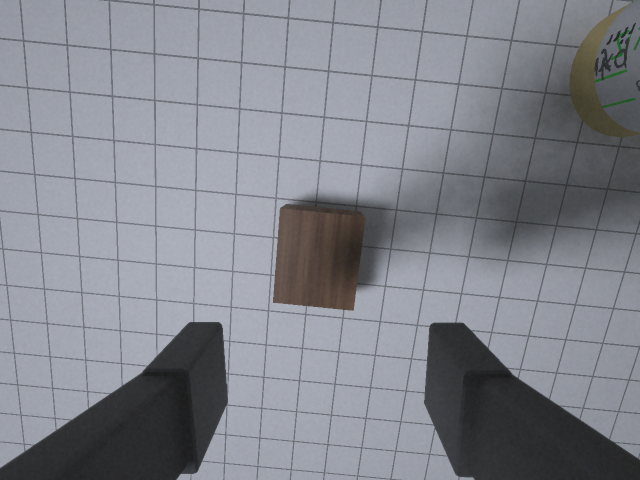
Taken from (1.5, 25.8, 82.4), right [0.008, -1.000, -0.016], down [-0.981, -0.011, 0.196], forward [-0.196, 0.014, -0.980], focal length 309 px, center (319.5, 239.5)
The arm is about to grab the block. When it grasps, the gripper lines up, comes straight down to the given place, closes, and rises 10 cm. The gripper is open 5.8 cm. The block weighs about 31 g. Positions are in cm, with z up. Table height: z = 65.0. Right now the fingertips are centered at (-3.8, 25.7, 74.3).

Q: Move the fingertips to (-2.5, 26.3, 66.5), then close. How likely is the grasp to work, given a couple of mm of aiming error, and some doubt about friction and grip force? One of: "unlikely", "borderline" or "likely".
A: likely

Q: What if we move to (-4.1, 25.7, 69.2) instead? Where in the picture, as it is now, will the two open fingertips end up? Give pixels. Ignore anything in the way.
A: (261, 303) and (389, 304)

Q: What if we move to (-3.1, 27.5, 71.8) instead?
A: (198, 304) and (357, 304)
